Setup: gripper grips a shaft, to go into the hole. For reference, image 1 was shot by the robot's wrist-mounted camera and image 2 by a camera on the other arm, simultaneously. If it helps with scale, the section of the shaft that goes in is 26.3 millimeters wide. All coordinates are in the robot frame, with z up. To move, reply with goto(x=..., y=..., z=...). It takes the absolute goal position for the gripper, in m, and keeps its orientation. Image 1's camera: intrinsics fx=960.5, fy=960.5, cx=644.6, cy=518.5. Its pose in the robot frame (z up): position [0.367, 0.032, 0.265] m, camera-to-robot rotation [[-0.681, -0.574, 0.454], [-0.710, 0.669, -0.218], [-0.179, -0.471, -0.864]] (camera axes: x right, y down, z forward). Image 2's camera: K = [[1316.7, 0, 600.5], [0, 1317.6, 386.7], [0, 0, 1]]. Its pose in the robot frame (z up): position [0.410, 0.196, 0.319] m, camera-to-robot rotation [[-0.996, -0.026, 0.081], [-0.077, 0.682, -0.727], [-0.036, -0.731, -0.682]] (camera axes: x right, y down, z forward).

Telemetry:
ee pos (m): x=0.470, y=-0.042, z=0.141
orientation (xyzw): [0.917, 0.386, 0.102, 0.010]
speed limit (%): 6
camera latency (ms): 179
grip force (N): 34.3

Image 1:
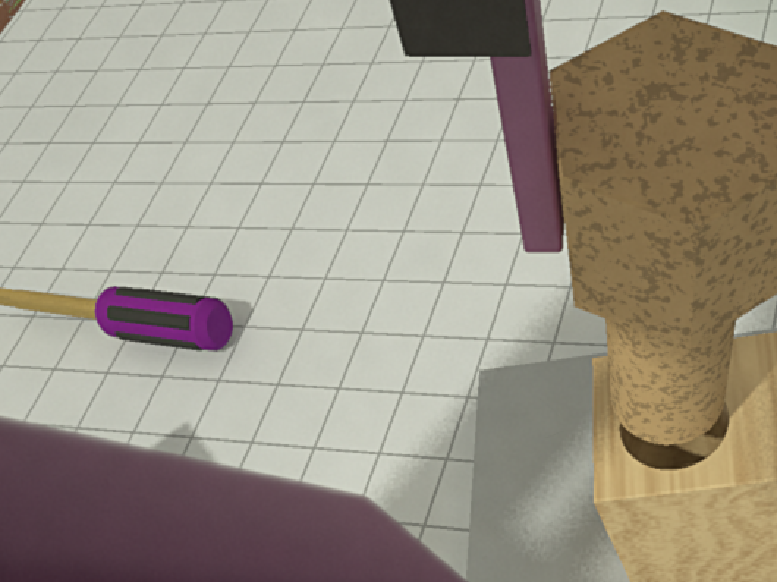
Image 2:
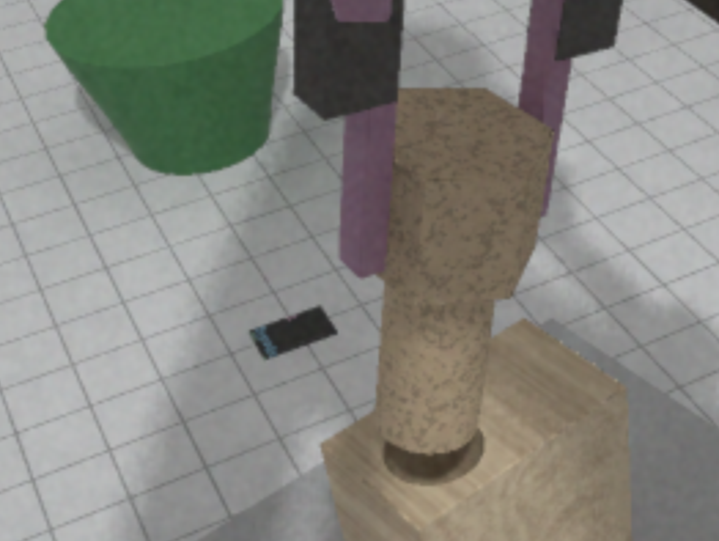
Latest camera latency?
179 ms
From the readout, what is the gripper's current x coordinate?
0.470
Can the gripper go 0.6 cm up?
goto(x=0.470, y=-0.042, z=0.147)
